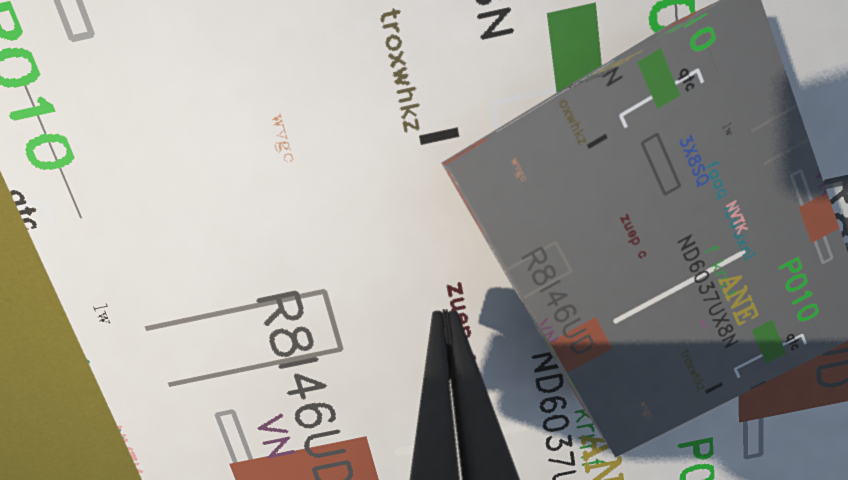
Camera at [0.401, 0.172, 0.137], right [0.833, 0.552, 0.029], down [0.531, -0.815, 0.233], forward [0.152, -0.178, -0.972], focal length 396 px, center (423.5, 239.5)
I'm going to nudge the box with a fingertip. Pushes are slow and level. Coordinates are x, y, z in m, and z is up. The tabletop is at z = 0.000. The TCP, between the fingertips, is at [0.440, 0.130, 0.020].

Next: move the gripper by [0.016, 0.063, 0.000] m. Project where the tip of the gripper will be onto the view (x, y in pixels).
[608, 190]

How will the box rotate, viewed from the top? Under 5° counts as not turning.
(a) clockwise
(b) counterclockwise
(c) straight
a

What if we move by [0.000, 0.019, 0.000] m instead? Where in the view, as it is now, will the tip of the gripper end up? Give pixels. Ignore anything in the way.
[479, 278]

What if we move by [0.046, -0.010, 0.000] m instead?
[539, 416]
